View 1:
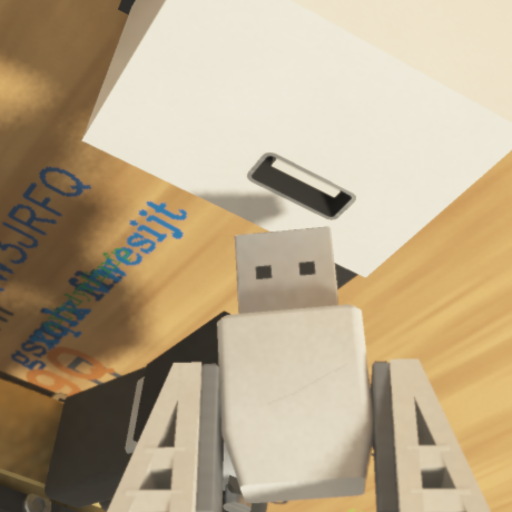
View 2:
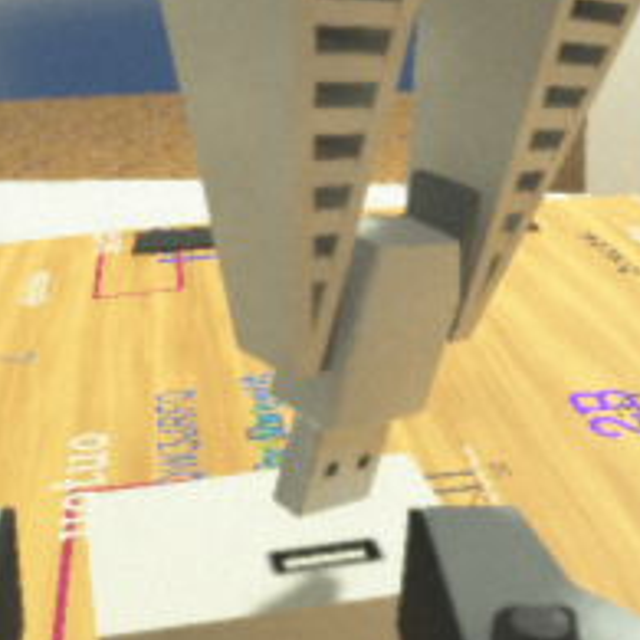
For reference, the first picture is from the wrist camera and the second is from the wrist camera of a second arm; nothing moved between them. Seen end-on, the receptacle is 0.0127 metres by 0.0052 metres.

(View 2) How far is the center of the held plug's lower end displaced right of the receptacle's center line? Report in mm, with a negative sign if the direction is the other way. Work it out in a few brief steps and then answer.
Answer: Tip at (320,500), receptacle at (325,556)
Gap along the axis ≈ 8.2 mm
Pushed straight in, it lands at (323,563)
Its miss has a component of 2.6 px left
Scale that way ≈ 8.59 px/mm
Offset = 2.6 / 8.59 = 0.3 mm
Final answer: -0.3
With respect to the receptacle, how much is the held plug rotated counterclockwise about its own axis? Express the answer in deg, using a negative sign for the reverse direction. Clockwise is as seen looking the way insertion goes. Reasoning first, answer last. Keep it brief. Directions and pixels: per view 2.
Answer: Across its tip, its midline runs from (307,490) to (334,509)
Matched to the receptacle, that would run from (316,489) to (325,510)
So it's rolled about 33° counterclockwise
Final answer: 33
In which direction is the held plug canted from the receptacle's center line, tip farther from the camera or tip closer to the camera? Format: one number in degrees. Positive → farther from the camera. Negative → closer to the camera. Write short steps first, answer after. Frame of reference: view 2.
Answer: If it were straight, the held plug would be seen about 63° from end-on
It's seen about 63° from end-on
Its back end leans 63 - 63 = 0°
Final answer: 0
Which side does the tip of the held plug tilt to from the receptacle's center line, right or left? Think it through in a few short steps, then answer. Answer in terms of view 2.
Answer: Tip at (320,500)
30 mm back along its center line: (390,250)
If it were straight, that would be at (307,240)
The difference has a component of 82.6 px right
At about 9.75 px/mm, that's 82.6 / 9.75 = 8.5 mm
Its back end leans asin(8.5 / 30) = 16° that way, so its tip points left
Final answer: Left
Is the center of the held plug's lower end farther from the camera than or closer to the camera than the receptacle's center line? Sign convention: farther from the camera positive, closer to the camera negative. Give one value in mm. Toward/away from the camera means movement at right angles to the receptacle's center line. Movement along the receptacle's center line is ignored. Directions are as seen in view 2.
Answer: -1.6
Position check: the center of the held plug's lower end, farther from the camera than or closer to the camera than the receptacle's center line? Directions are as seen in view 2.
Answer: Closer
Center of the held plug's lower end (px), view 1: (283,238)
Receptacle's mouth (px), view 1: (301,187)
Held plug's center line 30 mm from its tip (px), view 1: (301,472)
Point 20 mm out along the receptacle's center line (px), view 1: (280,309)
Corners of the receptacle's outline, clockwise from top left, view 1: (269,153), (353,196), (332,218), (249,177)
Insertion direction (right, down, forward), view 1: [0.17, -0.76, 0.63]
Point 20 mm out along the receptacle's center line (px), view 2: (318,397)
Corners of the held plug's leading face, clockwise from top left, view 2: (269,500), (342,480), (369,499), (297,520)
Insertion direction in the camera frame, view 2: [0.09, 0.87, 0.48]
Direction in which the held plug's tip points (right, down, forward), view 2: [-0.20, 0.84, 0.51]
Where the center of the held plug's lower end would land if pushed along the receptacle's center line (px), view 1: (291,191)
